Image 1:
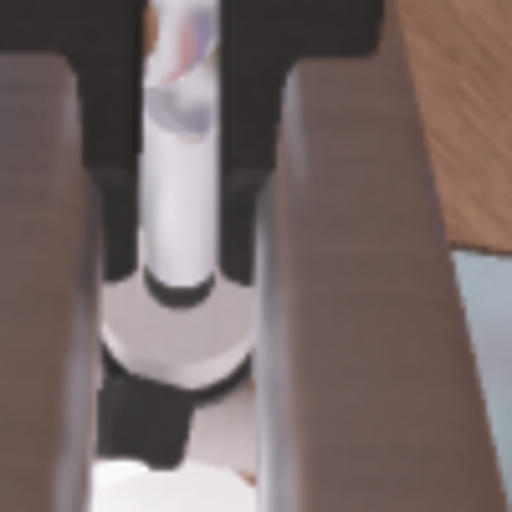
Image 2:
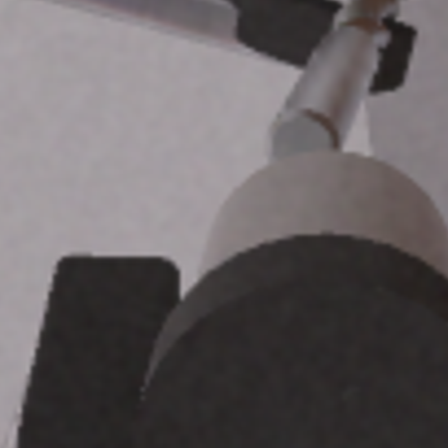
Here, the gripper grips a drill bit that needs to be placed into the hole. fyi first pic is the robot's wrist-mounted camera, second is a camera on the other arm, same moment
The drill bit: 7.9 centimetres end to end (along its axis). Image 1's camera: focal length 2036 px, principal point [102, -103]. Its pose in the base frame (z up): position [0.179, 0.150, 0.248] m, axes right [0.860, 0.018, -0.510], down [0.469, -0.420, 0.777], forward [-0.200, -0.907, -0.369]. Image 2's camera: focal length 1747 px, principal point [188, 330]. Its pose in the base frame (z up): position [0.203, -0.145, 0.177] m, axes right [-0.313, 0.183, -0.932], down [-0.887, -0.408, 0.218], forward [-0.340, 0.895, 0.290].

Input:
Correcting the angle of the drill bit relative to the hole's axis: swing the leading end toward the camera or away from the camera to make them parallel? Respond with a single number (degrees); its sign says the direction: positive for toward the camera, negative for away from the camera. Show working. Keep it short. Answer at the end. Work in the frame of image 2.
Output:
Leading end at [301, 147]
50 mm back along its center line: [362, 27]
If it were straight, that would be at [313, 15]
The difference has a component of 9.2 px away from the camera
At about 9.21 px/mm, that's 9.2 / 9.21 = 1.0 mm
Its back end leans asin(1.0 / 50) = 1° that way, so its leading end points toward the camera
Answer: -1

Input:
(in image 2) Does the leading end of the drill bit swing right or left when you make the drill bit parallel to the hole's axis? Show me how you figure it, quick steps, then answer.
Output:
Leading end at [301, 147]
50 mm back along its center line: [362, 27]
If it were straight, that would be at [313, 15]
The difference has a component of 50.0 px right
At about 9.39 px/mm, that's 50.0 / 9.39 = 5.3 mm
Its back end leans asin(5.3 / 50) = 6° that way, so its leading end points left
Answer: right

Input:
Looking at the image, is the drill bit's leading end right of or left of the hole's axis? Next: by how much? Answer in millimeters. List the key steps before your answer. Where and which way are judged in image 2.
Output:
Leading end at [301, 147], hole at [328, 270]
Gap along the axis ≈ 26.6 mm
Pushed straight in, it lands at [291, 260]
Its miss has a component of 37.0 px left
Scale that way ≈ 15.06 px/mm
Offset = 37.0 / 15.06 = 2.5 mm
Answer: left, 2.5 mm
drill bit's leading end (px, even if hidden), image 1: [181, 251]
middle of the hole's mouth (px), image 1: [179, 273]
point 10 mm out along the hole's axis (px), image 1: [179, 255]
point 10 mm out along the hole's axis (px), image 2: [329, 221]
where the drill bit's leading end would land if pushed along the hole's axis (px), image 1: [181, 301]

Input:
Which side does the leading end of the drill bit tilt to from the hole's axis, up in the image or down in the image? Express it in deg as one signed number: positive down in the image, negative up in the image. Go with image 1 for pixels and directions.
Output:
6
